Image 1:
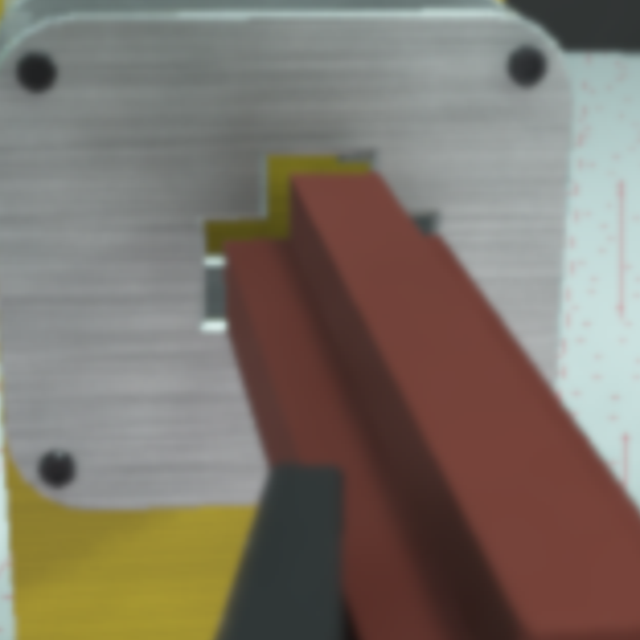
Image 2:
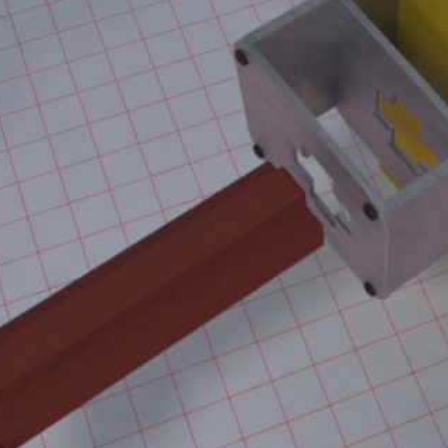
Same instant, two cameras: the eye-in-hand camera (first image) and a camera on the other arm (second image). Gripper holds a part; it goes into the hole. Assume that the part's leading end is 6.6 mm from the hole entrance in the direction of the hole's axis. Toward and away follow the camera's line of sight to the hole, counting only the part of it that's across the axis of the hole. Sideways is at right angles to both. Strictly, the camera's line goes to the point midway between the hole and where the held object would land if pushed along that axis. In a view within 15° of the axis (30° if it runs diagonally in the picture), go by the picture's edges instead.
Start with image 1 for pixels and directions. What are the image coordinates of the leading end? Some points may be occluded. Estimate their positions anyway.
(332, 279)
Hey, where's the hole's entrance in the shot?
(319, 270)
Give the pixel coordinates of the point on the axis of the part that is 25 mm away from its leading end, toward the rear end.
(368, 351)
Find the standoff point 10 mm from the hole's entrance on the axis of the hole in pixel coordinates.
(331, 296)
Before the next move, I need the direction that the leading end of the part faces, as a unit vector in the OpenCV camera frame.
[-0.14, -0.43, 0.89]
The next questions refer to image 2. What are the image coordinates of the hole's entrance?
(319, 187)
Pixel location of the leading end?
(297, 201)
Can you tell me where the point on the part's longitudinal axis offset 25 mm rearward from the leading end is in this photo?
(210, 257)
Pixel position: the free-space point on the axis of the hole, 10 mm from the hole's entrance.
(285, 209)
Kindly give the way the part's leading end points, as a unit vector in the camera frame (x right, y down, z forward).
[0.79, -0.54, 0.29]
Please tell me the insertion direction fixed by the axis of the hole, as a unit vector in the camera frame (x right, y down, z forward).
[0.79, -0.54, 0.29]
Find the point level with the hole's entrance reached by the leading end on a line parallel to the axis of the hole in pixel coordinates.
(320, 187)
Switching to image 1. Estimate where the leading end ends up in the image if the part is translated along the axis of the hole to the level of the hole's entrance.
(324, 262)
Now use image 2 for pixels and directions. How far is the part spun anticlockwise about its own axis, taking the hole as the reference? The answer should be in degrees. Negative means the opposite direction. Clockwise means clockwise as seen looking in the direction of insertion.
0.0
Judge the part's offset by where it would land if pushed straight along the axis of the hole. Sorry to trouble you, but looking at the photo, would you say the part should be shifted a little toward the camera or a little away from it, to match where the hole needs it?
away
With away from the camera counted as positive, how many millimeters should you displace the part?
1 mm
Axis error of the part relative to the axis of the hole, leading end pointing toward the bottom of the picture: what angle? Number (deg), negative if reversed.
-0.1
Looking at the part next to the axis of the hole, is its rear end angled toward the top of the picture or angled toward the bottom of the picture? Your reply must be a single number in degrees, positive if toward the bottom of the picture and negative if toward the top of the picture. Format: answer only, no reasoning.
0.1
